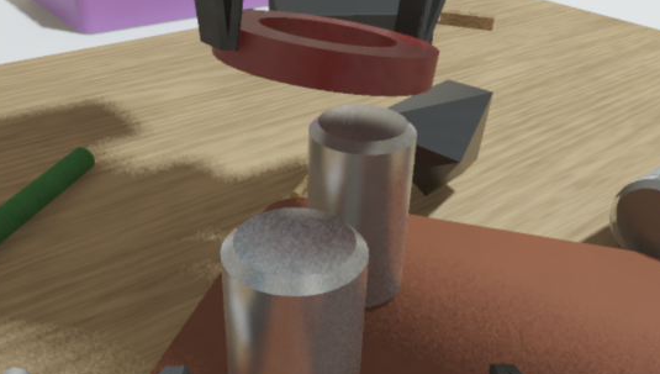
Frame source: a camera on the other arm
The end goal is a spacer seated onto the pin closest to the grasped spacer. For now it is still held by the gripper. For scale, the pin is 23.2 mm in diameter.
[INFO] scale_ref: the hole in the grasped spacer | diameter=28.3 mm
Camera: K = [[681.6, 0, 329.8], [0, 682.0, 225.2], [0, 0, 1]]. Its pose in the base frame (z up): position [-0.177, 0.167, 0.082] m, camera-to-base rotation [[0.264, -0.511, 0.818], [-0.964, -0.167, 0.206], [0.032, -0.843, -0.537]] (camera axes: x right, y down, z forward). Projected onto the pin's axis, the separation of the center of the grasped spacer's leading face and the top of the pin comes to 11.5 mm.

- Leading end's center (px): (323, 66)
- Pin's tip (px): (363, 121)
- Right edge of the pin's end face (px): (408, 123)
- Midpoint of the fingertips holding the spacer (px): (323, 49)
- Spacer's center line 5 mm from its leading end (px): (326, 42)
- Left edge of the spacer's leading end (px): (213, 48)
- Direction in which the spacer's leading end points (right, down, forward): [-0.16, 0.91, 0.39]
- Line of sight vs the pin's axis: 66°
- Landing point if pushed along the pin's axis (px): (321, 119)
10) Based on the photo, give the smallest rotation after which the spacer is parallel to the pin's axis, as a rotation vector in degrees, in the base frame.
[-5, -10, 0]
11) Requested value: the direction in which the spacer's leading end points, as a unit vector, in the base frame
[-0.18, 0.08, -0.98]
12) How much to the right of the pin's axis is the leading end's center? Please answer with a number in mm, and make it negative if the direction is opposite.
-9
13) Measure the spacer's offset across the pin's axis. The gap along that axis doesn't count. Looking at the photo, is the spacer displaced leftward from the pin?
Yes
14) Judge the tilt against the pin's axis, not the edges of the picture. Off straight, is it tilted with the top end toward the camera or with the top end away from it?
Top away
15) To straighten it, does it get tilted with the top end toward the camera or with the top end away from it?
Top toward
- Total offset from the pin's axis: 9 mm
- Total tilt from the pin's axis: 11°
